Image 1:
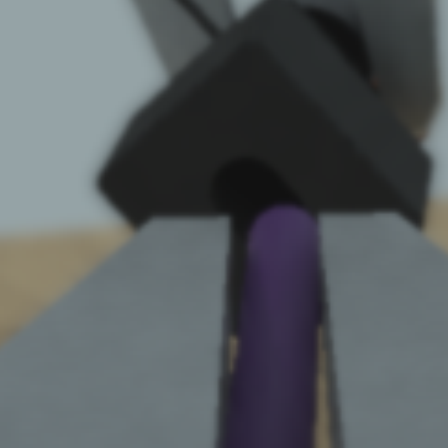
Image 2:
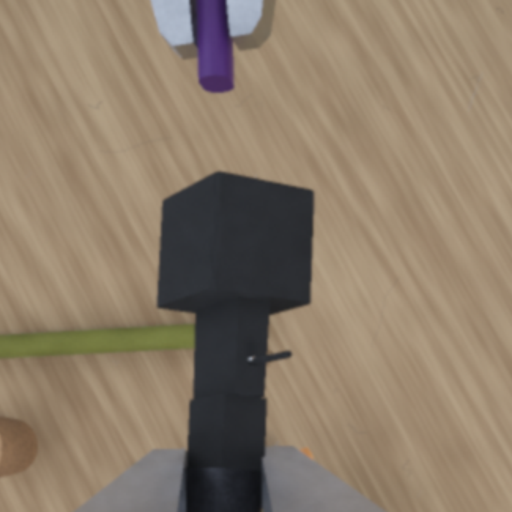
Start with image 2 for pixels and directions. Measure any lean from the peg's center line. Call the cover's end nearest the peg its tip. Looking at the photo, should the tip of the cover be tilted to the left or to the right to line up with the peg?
To the left.
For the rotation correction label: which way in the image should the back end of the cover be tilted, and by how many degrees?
Right, 4°
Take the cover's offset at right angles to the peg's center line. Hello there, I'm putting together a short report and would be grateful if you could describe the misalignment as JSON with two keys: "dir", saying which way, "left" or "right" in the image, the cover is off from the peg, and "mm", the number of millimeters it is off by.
{"dir": "right", "mm": 2}
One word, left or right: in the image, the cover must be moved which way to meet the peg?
left
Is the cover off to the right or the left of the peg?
It's off to the right.
